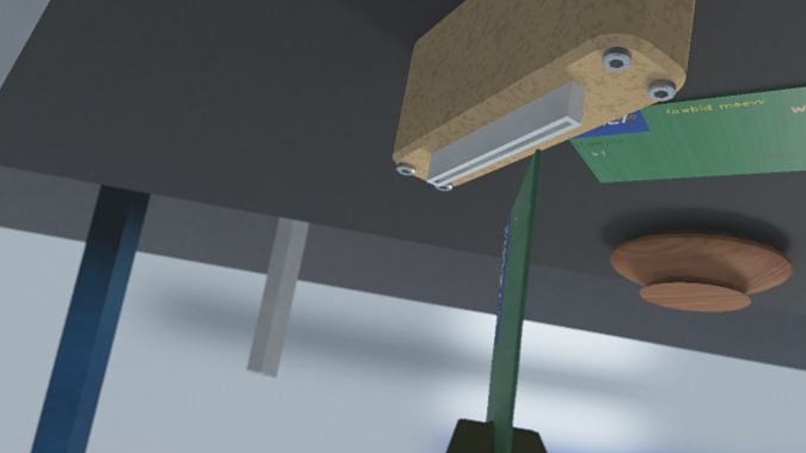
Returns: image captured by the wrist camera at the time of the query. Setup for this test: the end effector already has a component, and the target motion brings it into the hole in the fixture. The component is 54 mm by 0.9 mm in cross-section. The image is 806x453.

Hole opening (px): (493, 157)
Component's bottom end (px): (519, 194)
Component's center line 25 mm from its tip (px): (507, 315)
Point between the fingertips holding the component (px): (495, 434)
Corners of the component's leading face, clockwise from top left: (534, 151), (540, 151), (509, 223), (506, 223)
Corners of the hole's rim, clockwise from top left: (433, 181), (565, 121), (570, 125), (438, 183)
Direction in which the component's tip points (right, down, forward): [0.10, -0.99, 0.05]
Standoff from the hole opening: 1.83 cm
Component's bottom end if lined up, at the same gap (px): (481, 227)
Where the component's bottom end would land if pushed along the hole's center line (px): (533, 112)

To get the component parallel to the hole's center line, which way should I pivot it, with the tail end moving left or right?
Left

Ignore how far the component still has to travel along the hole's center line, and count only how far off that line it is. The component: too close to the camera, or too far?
Too close

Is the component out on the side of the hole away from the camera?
No

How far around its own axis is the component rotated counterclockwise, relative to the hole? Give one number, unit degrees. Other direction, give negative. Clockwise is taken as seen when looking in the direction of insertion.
32.3

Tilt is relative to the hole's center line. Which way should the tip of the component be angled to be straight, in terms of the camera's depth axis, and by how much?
Away from the camera, 5.6°

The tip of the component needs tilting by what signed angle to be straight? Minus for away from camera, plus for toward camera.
-5.6°
